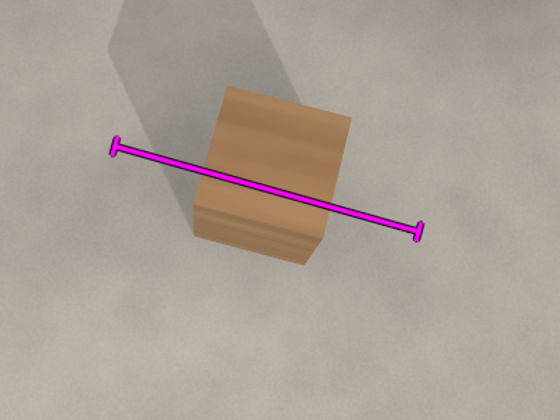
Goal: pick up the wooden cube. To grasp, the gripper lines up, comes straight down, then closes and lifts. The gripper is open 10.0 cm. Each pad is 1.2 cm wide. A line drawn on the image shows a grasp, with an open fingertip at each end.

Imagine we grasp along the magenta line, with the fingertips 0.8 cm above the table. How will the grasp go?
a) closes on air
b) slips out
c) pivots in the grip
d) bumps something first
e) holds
e
